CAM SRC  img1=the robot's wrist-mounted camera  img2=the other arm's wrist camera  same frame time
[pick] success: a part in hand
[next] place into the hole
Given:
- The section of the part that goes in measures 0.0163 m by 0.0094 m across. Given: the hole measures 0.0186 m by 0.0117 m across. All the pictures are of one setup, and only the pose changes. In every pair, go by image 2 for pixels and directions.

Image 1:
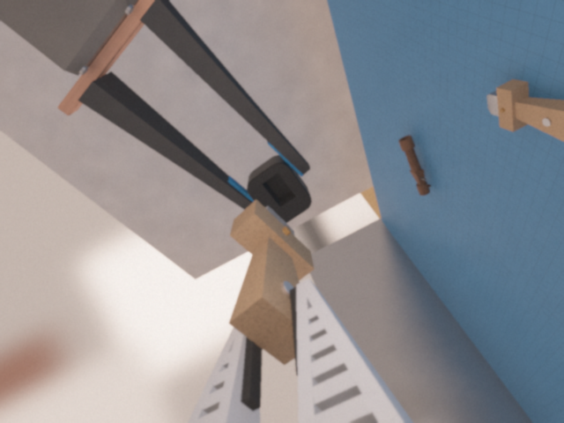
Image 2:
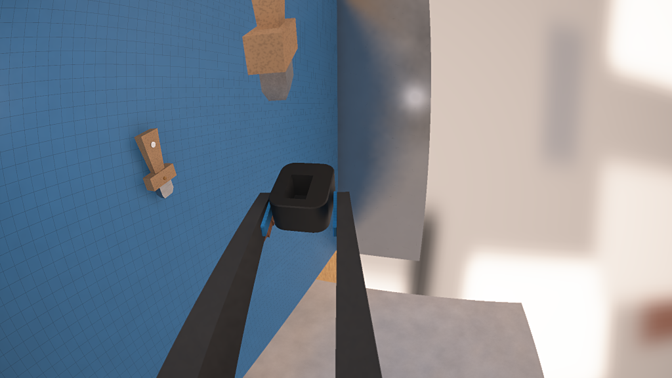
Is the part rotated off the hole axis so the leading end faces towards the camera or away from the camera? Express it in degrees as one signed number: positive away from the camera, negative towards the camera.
1
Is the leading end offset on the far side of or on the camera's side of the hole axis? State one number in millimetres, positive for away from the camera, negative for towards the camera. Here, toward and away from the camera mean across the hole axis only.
-7.3
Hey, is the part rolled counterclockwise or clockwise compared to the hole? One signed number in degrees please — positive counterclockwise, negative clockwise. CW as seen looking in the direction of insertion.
7

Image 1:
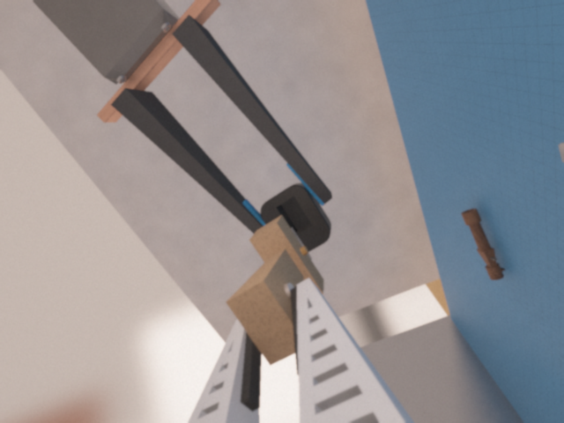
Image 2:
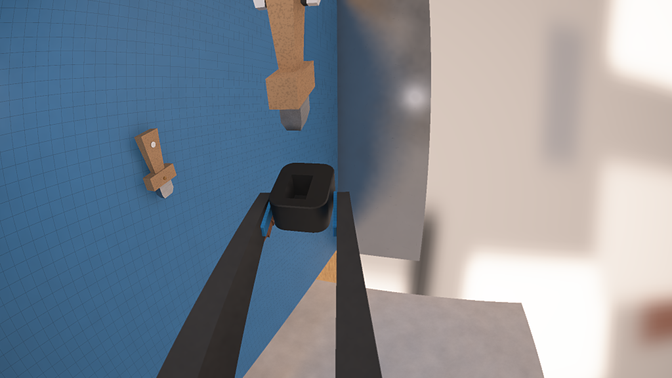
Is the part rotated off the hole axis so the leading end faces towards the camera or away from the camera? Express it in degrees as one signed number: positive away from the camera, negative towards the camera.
-3
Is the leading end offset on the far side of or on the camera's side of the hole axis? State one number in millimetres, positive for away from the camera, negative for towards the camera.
7.9
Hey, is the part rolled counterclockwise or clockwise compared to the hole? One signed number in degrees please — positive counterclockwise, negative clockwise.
0

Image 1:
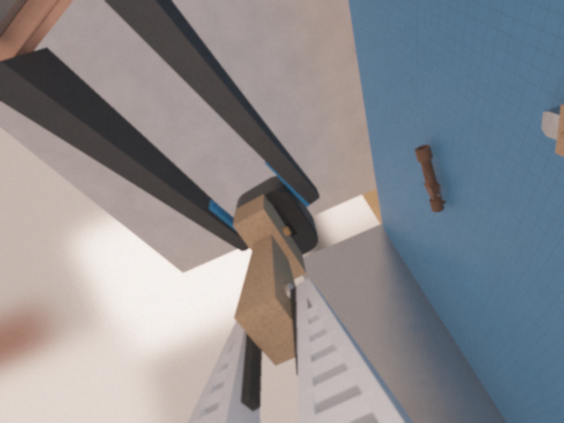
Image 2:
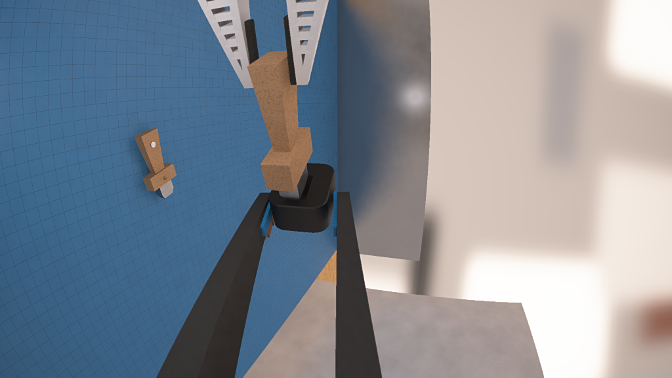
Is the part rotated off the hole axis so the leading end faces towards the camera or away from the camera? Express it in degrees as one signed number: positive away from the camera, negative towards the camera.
-1
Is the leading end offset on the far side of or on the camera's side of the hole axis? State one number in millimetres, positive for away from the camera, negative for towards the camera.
-4.9
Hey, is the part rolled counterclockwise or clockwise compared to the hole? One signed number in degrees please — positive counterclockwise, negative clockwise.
-2

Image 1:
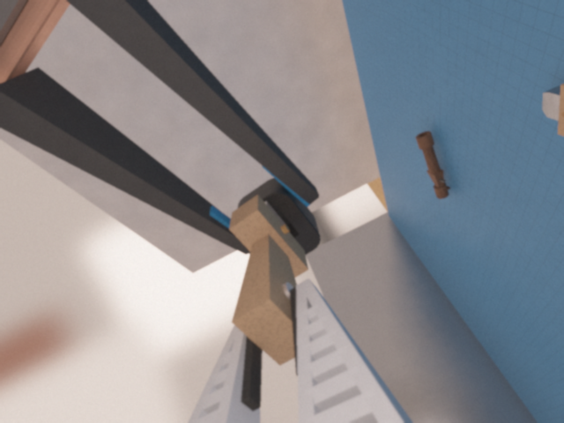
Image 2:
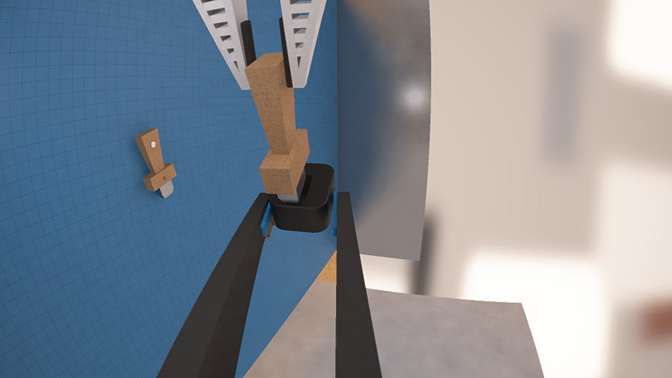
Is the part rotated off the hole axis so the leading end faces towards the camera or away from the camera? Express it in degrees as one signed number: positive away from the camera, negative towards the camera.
0
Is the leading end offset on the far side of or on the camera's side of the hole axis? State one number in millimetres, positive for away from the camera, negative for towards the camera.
-6.5
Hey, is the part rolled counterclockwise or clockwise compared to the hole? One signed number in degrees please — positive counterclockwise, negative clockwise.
0
